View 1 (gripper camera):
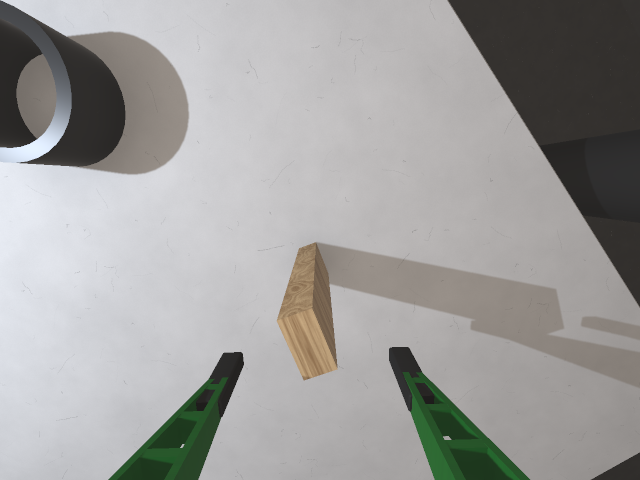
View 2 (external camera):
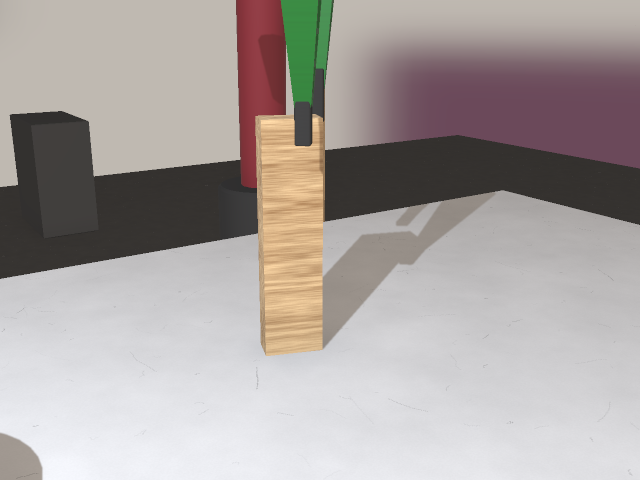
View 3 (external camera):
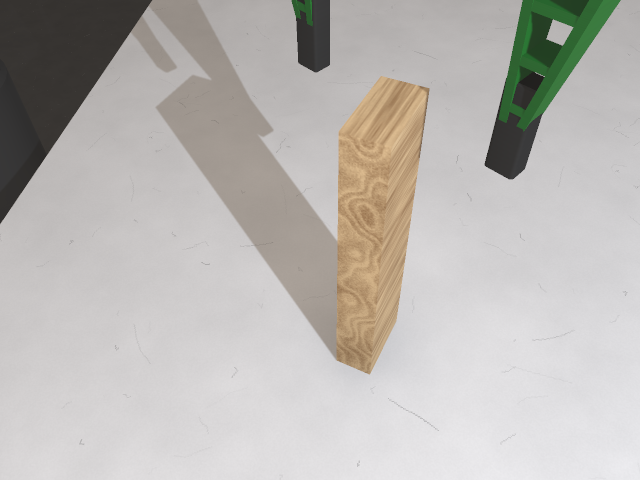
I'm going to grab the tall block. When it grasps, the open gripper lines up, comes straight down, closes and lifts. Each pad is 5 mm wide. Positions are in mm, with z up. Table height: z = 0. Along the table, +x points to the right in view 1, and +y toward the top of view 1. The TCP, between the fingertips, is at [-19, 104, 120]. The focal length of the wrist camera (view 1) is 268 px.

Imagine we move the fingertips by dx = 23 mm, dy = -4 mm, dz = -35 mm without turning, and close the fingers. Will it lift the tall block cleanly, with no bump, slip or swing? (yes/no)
no
